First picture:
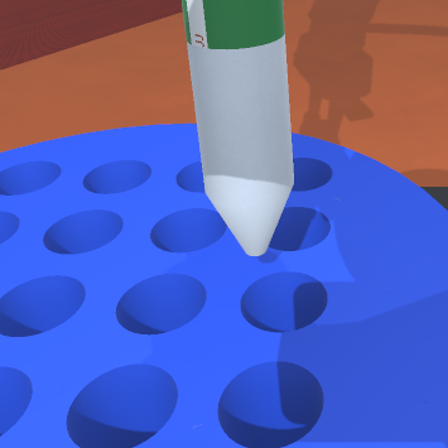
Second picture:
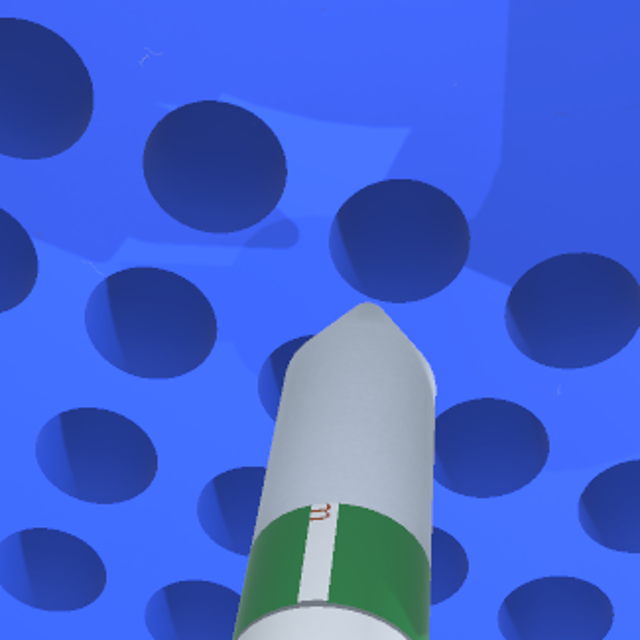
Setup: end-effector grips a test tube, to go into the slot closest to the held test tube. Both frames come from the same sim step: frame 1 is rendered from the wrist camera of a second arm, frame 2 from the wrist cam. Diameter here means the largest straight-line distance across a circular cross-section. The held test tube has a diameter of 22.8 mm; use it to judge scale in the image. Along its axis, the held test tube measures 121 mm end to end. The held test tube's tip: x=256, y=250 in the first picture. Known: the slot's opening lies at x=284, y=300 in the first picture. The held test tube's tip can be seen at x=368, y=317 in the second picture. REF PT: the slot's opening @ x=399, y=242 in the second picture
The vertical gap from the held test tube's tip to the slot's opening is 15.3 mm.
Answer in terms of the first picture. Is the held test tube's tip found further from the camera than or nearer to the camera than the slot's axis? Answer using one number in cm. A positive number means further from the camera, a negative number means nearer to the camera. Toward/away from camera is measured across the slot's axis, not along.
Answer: 0.35
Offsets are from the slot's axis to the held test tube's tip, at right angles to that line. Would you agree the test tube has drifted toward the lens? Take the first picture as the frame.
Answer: No
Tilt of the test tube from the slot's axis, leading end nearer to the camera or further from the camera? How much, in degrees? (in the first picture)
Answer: nearer, 2°
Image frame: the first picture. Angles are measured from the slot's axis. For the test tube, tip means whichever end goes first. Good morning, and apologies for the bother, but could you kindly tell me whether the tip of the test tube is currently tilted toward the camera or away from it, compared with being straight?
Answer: Toward
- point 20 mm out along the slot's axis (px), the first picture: x=280, y=240
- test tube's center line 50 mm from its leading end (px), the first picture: x=239, y=75
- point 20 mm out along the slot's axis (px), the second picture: x=399, y=304
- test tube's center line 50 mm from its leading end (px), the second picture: x=345, y=519
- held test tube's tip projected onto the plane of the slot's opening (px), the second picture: x=369, y=270
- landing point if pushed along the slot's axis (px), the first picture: x=259, y=294
